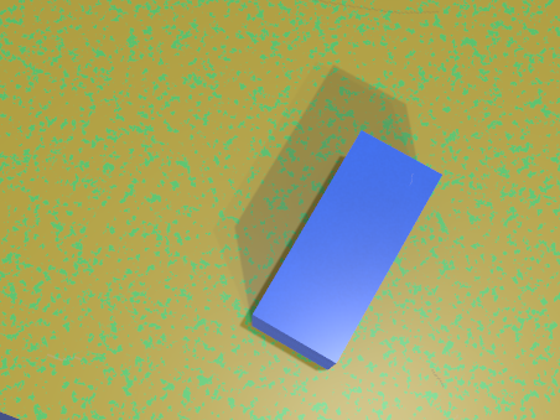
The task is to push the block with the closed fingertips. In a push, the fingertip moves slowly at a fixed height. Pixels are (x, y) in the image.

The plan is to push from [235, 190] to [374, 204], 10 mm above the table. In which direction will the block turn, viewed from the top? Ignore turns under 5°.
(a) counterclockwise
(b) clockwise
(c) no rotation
b
